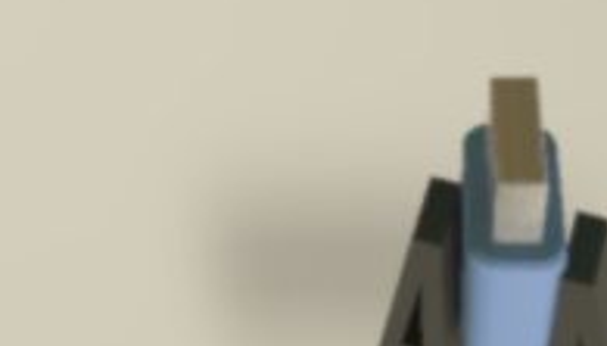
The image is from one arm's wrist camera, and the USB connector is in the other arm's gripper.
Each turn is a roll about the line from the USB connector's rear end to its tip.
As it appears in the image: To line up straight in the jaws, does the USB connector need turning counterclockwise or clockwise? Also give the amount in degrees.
clockwise, 16°
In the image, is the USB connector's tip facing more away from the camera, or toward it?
toward
